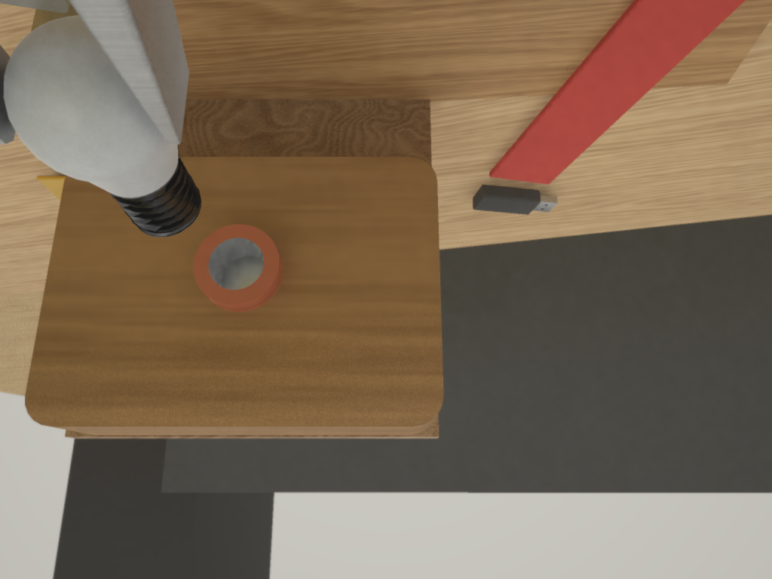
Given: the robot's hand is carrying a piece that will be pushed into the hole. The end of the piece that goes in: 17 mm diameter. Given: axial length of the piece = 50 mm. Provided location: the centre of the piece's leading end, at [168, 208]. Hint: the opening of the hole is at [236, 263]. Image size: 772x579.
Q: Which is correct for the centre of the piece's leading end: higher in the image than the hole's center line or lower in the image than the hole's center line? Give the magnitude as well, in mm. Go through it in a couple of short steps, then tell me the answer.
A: Leading end at [168, 208], hole at [236, 263]
Gap along the axis ≈ 60.0 mm
Pushed straight in, it lands at [229, 287]
Its miss has a component of 24.5 px down in the image
Scale that way ≈ 2.85 px/mm
Offset = 24.5 / 2.85 = 8.6 mm
So: Lower, 8.6 mm
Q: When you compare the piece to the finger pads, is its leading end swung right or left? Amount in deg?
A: Right, 3°
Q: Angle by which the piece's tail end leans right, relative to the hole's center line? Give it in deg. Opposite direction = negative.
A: -3
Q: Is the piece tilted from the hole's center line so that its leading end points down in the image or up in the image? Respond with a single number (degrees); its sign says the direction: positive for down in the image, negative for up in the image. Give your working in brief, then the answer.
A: Leading end at [168, 208]
50 mm back along its center line: [55, 40]
If it were straight, that would be at [62, 71]
The difference has a component of 34.5 px up in the image
At about 5.24 px/mm, that's 34.5 / 5.24 = 6.6 mm
Its tail end leans asin(6.6 / 50) = 8° that way, so its leading end points down in the image
So: 8
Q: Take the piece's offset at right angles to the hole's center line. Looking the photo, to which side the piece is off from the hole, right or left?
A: Left
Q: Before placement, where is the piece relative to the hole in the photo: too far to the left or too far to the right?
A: It's too far to the left.
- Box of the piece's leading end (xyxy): [135, 181, 200, 236]
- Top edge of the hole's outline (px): [238, 237]
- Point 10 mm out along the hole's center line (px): [228, 252]
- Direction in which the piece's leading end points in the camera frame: [0.05, 0.43, 0.90]
